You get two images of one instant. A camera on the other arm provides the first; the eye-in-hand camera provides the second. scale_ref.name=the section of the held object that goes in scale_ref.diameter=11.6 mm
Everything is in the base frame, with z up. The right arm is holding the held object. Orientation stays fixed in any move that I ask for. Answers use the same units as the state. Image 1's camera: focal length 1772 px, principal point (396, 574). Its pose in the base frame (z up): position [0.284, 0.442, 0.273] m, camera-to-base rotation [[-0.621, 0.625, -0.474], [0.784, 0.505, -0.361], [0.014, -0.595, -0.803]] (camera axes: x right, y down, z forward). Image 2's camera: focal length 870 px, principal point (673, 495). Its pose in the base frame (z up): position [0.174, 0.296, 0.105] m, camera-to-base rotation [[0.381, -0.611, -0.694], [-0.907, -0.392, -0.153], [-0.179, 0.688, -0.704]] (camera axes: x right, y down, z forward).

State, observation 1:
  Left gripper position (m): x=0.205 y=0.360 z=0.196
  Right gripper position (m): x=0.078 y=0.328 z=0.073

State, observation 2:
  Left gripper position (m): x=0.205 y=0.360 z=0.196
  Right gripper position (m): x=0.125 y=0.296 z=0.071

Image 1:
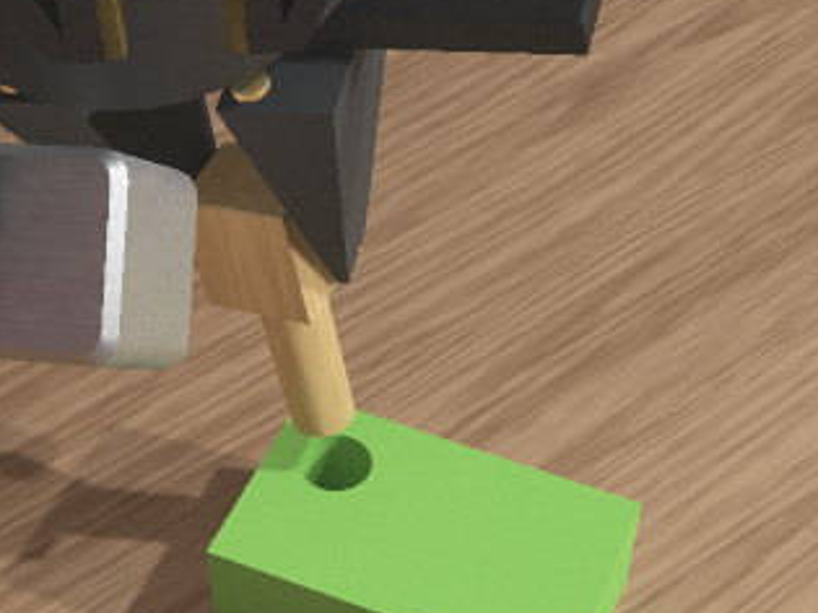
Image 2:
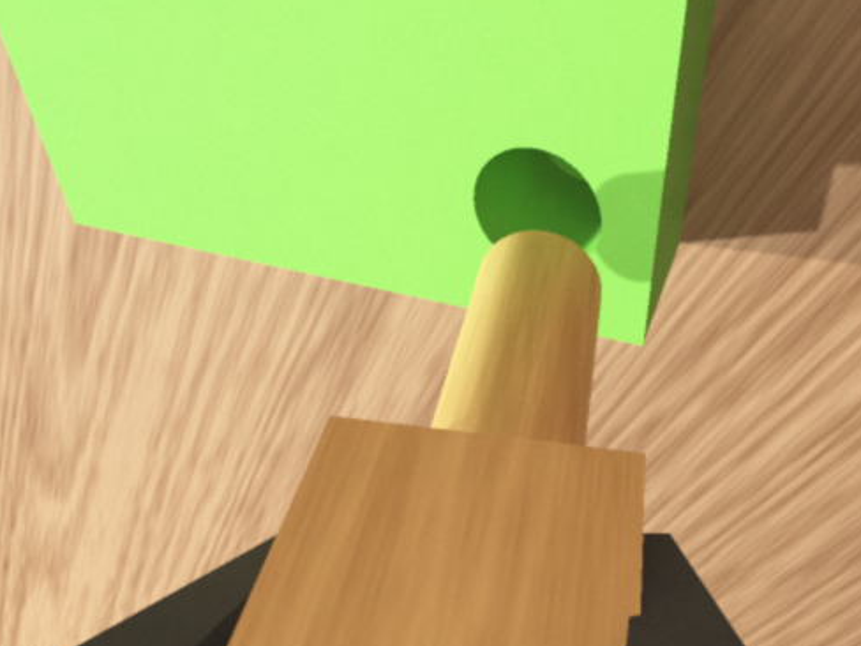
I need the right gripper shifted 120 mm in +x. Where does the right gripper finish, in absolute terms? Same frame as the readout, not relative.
x=0.245 y=0.296 z=0.071
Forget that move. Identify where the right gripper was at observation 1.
x=0.078 y=0.328 z=0.073
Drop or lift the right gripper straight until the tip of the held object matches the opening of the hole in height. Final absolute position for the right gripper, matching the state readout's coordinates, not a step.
x=0.125 y=0.296 z=0.061
